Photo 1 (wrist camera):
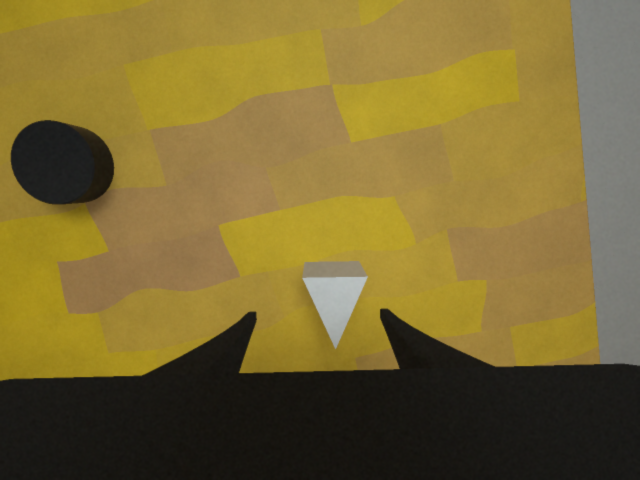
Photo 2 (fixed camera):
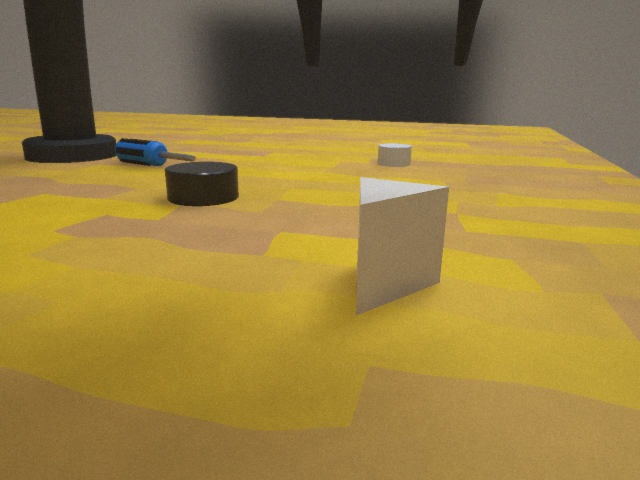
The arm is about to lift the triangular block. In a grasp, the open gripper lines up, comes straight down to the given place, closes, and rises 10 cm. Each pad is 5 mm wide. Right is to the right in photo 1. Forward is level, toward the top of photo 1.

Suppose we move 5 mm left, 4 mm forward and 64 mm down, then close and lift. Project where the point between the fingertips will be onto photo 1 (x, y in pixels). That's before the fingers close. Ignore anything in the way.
(309, 271)

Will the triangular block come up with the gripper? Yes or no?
No

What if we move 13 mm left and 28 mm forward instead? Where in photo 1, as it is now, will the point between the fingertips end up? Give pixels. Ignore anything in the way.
(289, 254)

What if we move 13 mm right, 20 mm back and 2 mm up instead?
(345, 358)

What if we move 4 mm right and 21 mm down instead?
(325, 299)

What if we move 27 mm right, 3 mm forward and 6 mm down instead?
(374, 304)
